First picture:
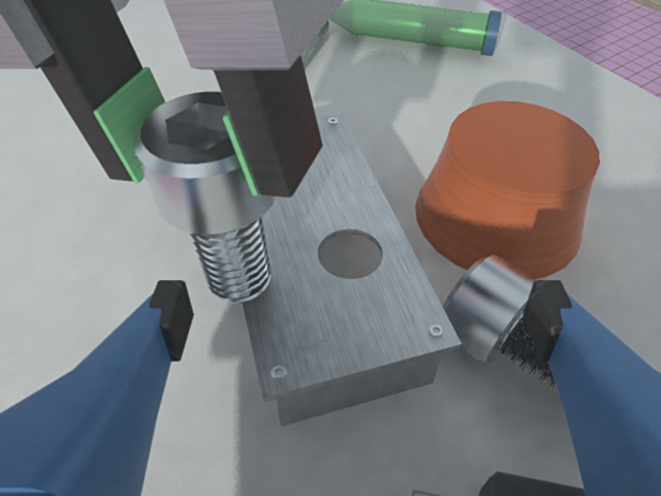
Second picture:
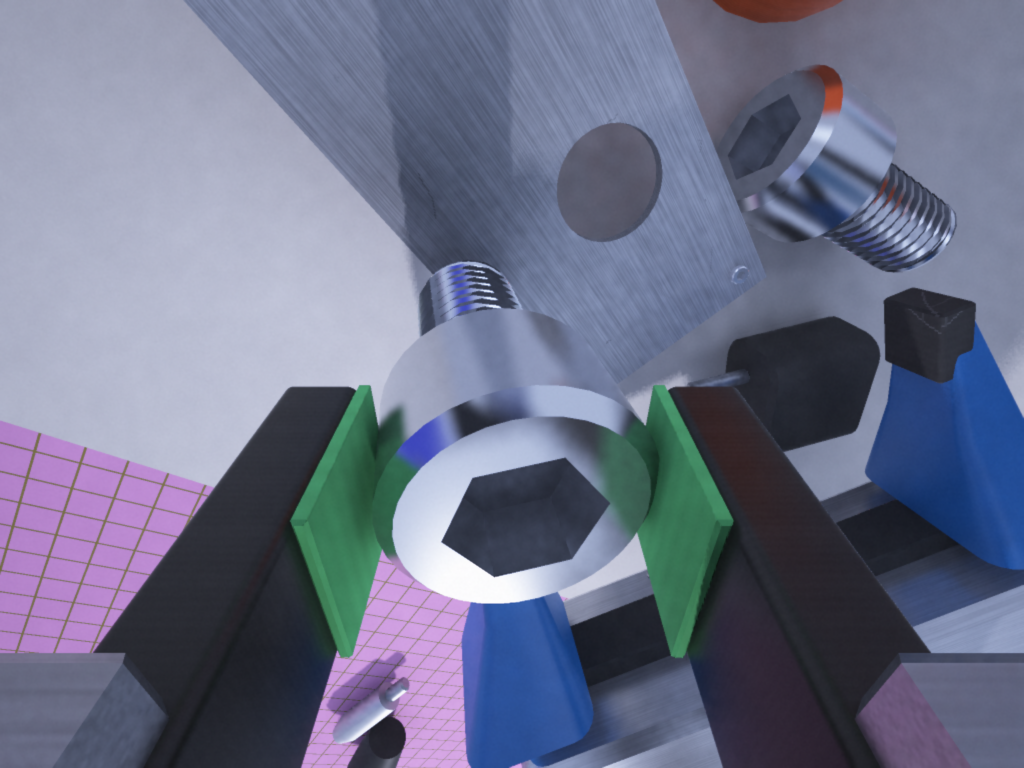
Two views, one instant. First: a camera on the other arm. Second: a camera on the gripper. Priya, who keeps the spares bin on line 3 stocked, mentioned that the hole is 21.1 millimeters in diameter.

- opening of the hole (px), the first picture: (350, 252)
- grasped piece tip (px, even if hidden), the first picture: (239, 278)
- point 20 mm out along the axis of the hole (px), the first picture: (352, 208)
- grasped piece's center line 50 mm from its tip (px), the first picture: (208, 148)
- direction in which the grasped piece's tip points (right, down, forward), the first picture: [0.00, 0.66, 0.75]
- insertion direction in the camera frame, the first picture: [-0.02, 0.66, 0.75]
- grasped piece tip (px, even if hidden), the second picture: (467, 306)
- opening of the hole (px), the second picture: (610, 186)
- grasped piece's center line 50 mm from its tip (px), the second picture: (514, 477)
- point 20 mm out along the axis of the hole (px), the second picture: (659, 208)
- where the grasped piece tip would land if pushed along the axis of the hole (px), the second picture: (466, 305)
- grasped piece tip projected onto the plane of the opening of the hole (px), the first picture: (239, 278)
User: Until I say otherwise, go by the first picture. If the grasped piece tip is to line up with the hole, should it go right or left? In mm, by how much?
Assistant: right, 35.0 mm
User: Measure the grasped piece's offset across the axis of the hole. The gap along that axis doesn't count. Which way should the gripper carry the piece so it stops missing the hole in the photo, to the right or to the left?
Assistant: It should carry it to the right.
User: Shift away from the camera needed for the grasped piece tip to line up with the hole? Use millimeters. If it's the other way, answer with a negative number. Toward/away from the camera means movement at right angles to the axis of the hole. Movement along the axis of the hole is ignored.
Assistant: +7.1
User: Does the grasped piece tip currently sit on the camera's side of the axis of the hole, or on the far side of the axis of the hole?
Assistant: camera's side
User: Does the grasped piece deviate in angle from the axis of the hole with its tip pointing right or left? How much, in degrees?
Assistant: right, 1°
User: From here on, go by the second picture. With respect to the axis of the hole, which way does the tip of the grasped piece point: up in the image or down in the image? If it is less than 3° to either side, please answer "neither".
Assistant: neither
